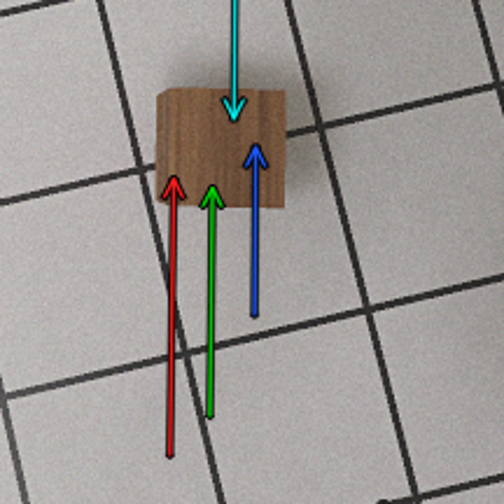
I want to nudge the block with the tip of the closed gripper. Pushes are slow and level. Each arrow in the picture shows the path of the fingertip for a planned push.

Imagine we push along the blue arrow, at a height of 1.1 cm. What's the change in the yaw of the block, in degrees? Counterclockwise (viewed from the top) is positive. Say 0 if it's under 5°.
53
